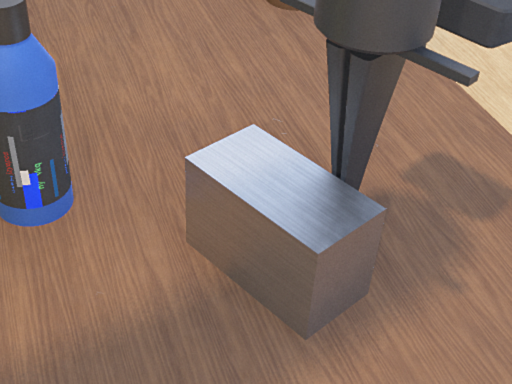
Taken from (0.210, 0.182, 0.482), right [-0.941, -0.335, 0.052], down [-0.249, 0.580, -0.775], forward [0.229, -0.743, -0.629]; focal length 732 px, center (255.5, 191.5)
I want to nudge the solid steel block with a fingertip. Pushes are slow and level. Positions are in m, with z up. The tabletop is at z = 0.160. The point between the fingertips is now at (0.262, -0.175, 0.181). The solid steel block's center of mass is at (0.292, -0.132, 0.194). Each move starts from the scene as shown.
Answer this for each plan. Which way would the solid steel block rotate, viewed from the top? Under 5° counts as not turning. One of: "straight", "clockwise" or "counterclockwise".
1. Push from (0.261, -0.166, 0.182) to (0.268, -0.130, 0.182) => clockwise
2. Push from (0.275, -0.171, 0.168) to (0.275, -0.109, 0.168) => clockwise
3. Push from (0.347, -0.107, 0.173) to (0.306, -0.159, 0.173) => clockwise
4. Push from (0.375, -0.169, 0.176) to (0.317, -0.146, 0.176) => straight
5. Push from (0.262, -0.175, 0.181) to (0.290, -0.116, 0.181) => clockwise
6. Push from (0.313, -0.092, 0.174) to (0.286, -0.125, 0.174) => counterclockwise
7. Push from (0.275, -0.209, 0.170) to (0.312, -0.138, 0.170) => counterclockwise
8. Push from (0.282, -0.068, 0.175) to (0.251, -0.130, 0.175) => counterclockwise
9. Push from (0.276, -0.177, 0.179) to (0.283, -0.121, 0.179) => clockwise
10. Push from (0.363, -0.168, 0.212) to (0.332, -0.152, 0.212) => straight
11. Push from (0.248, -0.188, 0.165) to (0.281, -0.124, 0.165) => clockwise
